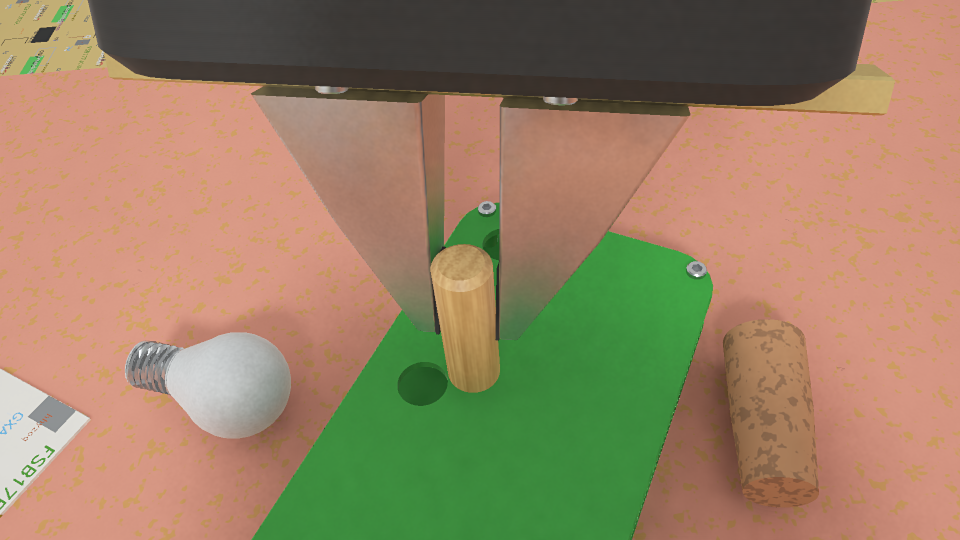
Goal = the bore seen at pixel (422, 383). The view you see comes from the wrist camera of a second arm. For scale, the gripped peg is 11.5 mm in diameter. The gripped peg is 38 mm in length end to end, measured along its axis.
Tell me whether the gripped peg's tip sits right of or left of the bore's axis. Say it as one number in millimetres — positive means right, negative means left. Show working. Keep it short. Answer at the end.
Tip at (474, 373), bore at (422, 383)
Gap along the axis ≈ 6.3 mm
Pushed straight in, it lands at (476, 388)
Its miss has a component of 52.1 px right
Scale that way ≈ 4.38 px/mm
Offset = 52.1 / 4.38 = 11.9 mm
Final answer: 11.9

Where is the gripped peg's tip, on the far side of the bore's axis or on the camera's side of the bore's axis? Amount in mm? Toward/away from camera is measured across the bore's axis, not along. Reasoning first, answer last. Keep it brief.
Tip at (474, 373), bore at (422, 383)
Gap along the axis ≈ 6.3 mm
Pushed straight in, it lands at (476, 388)
Its miss has a component of 14.4 px towards the camera
Scale that way ≈ 3.78 px/mm
Offset = 14.4 / 3.78 = 3.8 mm
Final answer: Camera's side, 3.8 mm

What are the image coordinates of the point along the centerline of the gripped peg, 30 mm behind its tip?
(464, 288)

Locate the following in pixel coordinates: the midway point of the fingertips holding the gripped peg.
(470, 328)

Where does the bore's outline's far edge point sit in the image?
(419, 362)

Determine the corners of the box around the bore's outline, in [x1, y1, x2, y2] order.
[397, 361, 447, 405]

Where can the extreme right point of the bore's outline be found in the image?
(447, 378)
